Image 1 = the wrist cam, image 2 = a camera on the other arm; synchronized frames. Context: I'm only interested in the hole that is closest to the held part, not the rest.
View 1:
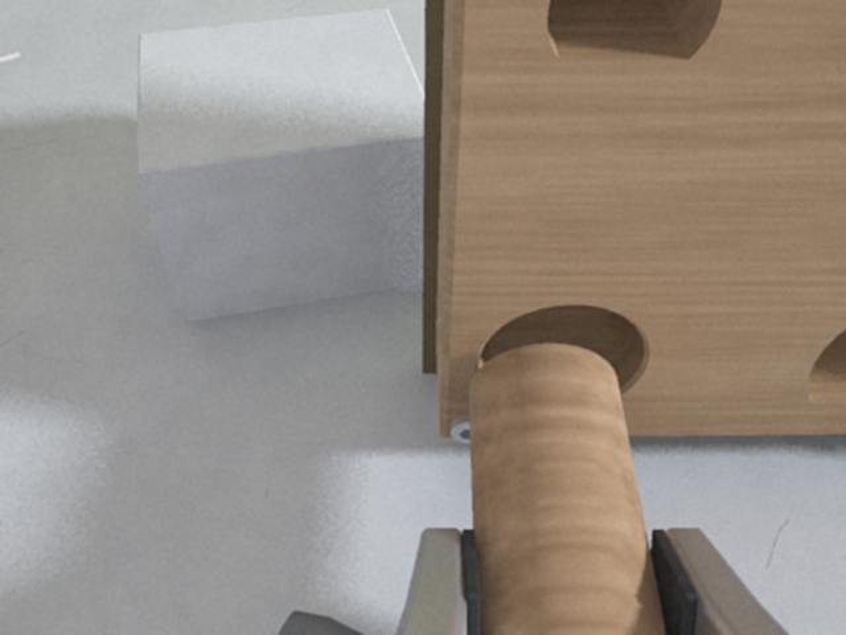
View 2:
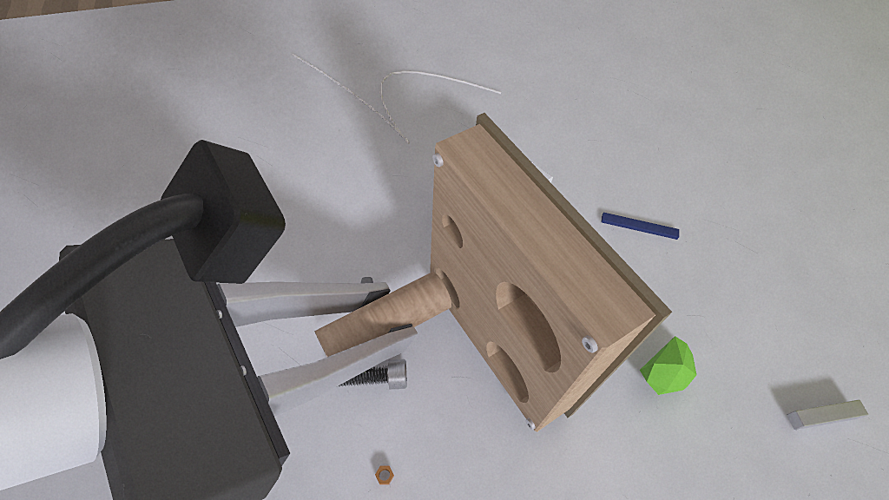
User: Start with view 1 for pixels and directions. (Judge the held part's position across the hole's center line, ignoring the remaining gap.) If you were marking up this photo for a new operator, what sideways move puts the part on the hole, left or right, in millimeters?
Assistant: Right, 4.1 mm
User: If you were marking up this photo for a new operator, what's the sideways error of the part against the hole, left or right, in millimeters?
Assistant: Left, 4.1 mm
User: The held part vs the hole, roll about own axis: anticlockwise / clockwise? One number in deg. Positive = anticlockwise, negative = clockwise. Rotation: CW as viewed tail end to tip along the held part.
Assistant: 1
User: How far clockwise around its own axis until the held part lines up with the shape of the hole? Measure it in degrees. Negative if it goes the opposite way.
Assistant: 1
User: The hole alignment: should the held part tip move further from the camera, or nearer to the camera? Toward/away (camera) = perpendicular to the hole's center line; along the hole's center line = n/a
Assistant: Nearer
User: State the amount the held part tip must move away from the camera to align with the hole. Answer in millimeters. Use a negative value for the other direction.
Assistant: -4.2
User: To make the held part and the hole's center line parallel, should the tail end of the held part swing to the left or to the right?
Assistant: Right
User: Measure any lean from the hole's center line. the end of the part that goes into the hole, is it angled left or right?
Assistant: right
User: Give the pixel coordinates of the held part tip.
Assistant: [542, 391]
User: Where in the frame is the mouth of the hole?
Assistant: [561, 364]
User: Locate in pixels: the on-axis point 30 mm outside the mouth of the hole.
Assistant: [587, 517]
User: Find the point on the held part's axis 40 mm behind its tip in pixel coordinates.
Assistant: [566, 610]
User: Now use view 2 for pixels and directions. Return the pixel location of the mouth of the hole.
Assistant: [446, 288]
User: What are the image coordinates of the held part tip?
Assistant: [440, 290]
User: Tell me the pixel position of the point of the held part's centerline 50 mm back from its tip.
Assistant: [373, 325]
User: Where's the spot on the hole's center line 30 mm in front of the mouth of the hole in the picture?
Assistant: [406, 310]
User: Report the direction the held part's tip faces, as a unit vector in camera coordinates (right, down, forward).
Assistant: [0.85, -0.42, 0.31]
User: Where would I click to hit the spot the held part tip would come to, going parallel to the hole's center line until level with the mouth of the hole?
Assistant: [443, 288]
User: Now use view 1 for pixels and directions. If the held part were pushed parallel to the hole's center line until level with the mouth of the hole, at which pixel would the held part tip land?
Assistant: [541, 381]
